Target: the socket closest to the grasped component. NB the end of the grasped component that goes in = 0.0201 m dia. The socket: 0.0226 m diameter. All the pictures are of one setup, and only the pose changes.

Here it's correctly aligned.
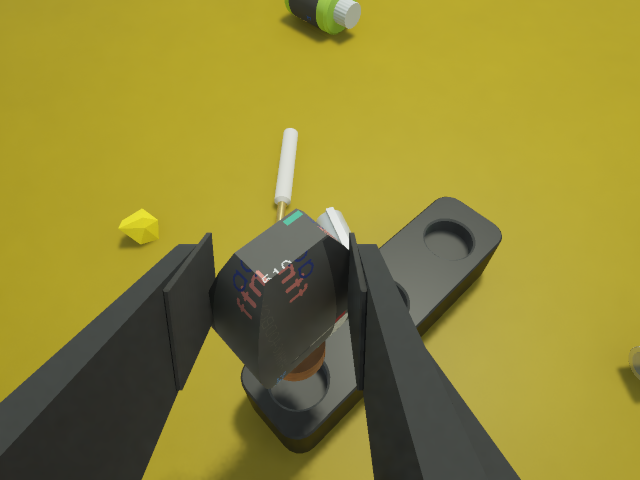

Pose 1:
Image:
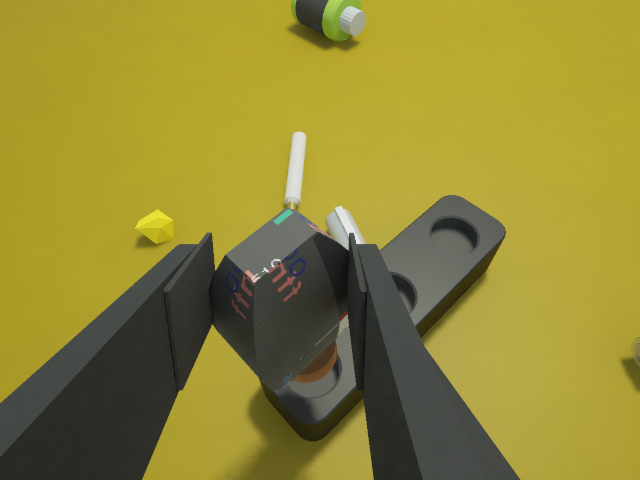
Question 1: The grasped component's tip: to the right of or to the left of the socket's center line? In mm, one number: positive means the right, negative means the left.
-1

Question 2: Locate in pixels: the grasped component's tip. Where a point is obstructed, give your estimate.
(308, 356)
